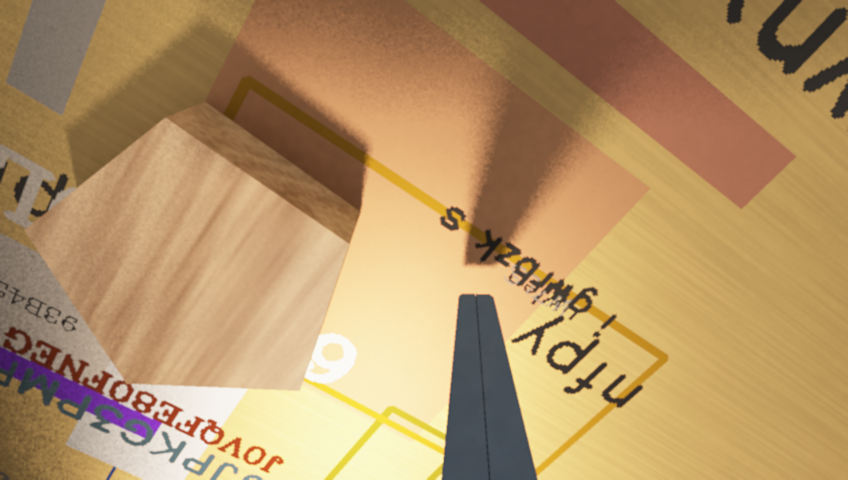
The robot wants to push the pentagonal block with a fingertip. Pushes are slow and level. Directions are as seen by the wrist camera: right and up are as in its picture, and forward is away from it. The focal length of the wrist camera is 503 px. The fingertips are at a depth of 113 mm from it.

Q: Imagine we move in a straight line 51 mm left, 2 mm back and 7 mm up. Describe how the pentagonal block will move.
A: It slides along with almost no turn.
